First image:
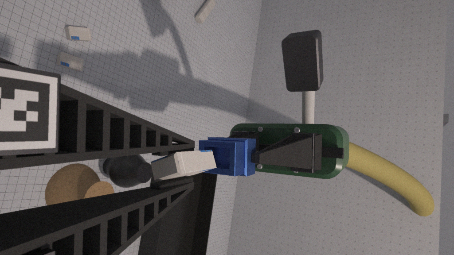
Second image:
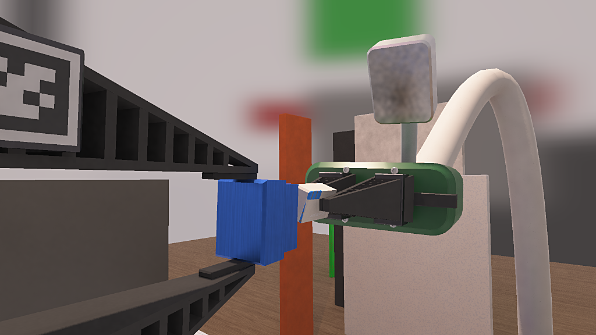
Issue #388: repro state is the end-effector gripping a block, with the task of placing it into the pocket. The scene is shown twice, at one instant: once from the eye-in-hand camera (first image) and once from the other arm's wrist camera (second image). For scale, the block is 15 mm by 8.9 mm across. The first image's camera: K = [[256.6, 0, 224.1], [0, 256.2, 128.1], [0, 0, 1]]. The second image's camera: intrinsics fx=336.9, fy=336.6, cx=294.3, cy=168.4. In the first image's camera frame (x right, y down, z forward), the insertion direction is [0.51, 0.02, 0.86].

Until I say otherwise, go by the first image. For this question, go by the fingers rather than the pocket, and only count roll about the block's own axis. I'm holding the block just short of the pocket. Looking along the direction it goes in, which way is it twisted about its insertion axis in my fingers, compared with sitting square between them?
Counterclockwise
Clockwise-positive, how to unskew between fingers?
+20°
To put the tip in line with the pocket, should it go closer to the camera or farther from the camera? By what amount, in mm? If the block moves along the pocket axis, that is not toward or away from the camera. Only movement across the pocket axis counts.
2.7 mm farther
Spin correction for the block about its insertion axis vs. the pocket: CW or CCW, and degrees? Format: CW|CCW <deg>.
CW 20
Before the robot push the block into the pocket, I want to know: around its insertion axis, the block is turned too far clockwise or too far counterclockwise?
Too far counterclockwise
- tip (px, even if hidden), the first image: (203, 162)
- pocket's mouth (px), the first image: (215, 157)
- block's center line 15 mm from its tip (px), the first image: (183, 165)
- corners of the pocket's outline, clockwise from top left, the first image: (203, 146), (229, 148), (229, 169), (202, 166)
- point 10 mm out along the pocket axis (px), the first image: (205, 159)
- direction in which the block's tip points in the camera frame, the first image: [0.51, 0.04, 0.86]
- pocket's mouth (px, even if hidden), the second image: (278, 213)
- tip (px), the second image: (297, 203)
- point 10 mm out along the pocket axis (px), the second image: (291, 211)
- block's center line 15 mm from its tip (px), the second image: (313, 201)
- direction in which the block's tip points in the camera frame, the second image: [-0.53, -0.02, -0.85]
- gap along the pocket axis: 16.3 mm
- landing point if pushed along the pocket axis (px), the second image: (276, 206)
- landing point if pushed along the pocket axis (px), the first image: (220, 159)
